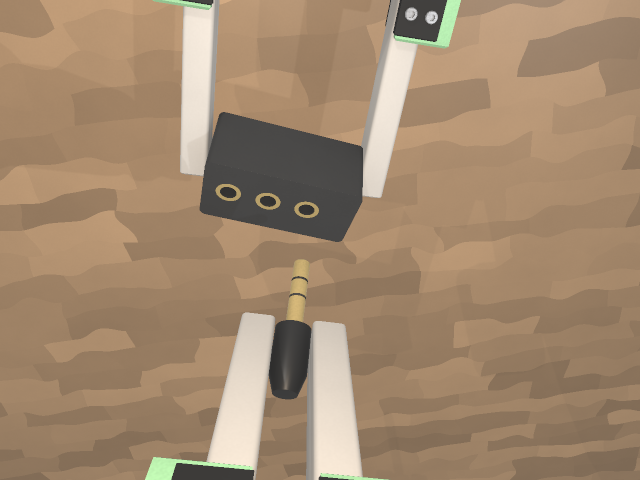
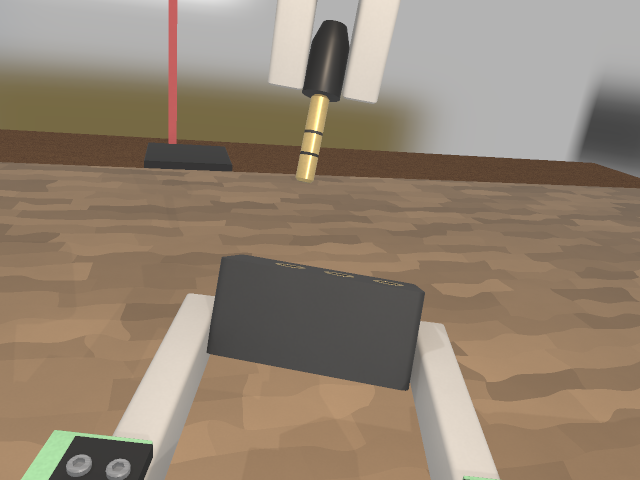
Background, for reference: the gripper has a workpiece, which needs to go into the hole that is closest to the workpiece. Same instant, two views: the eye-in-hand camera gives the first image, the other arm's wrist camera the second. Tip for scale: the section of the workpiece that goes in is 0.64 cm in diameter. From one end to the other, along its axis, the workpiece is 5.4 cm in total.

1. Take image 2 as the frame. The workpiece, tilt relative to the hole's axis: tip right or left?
Left
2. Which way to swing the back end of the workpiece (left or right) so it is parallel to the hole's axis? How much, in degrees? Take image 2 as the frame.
2° left
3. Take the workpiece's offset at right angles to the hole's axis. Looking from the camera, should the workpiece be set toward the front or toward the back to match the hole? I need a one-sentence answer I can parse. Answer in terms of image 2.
It should be set toward the back.
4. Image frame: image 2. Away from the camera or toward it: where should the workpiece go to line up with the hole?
Away from it
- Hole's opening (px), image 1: [306, 209]
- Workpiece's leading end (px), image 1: [302, 262]
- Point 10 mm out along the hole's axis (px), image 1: [304, 227]
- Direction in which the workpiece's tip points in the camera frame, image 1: [0.09, -0.78, 0.62]
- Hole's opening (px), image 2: [290, 265]
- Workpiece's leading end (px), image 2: [303, 182]
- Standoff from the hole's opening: 29.4 mm
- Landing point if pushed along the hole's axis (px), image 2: [289, 266]
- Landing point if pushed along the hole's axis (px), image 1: [307, 206]
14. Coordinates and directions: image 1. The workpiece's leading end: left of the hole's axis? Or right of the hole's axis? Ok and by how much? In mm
0.4 mm right
